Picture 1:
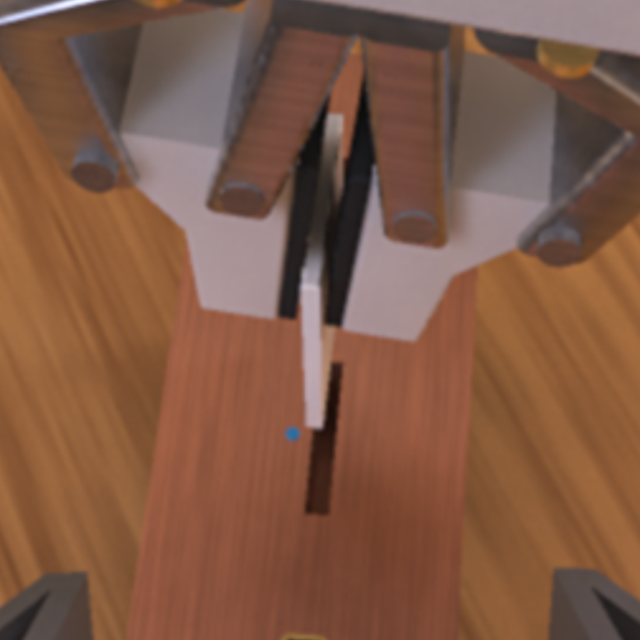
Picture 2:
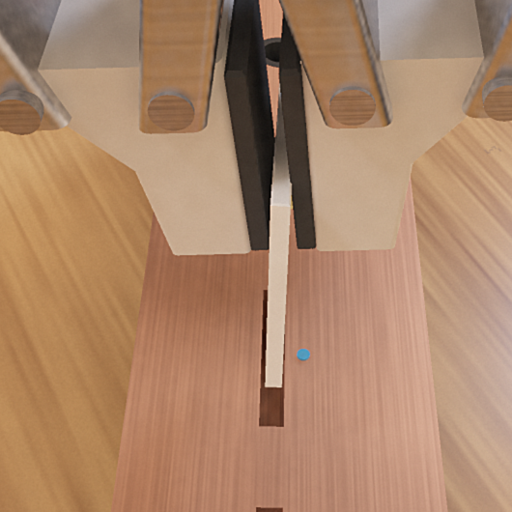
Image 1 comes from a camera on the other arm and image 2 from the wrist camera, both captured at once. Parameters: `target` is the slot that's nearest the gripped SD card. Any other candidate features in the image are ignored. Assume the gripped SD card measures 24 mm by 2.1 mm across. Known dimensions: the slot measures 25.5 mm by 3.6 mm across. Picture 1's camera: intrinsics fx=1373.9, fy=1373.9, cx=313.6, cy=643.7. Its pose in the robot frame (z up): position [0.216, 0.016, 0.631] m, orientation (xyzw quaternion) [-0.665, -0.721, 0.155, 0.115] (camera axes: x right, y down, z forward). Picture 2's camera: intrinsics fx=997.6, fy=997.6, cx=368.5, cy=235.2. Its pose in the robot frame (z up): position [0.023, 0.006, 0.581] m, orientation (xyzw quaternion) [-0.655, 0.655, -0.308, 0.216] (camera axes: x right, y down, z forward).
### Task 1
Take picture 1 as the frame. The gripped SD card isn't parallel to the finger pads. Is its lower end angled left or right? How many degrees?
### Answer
right, 6.4 deg

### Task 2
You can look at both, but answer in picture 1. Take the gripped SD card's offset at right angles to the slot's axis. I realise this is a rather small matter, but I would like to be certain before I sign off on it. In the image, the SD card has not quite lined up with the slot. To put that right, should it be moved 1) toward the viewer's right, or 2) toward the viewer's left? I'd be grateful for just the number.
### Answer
2

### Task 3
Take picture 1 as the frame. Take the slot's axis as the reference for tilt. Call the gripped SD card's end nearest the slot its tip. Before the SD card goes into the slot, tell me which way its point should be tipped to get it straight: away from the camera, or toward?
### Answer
Toward

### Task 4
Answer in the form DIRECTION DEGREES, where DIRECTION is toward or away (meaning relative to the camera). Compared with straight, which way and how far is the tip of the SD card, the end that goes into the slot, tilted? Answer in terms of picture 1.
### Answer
away 2.4

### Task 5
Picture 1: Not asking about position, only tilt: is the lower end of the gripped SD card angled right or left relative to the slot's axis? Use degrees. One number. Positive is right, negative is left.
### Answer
-1.4

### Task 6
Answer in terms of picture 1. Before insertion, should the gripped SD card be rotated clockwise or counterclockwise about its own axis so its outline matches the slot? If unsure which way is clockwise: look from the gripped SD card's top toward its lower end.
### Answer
counterclockwise

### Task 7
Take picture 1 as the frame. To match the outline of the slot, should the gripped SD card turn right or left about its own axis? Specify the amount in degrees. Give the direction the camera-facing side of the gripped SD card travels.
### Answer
right, 1.6 deg

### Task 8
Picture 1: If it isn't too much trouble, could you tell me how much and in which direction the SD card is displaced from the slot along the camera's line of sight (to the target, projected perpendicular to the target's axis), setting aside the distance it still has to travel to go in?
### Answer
5 mm away from the camera

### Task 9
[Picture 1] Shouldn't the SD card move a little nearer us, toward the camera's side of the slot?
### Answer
Yes
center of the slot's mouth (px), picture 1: (324, 436)
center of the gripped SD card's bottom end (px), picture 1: (324, 350)
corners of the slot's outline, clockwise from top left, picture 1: (319, 360), (343, 362), (329, 515), (304, 514)
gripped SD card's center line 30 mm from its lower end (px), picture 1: (322, 209)
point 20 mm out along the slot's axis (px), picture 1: (319, 357)
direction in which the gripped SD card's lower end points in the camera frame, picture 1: [0.01, 0.34, 0.94]
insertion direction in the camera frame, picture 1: [0.04, 0.38, 0.93]
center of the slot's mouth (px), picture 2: (273, 354)
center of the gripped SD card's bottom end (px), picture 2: (277, 317)
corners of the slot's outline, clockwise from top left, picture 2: (263, 289), (285, 290), (283, 426), (258, 426)
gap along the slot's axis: 15 mm
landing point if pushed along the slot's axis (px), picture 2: (271, 380)
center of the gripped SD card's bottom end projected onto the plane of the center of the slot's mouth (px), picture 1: (327, 408)
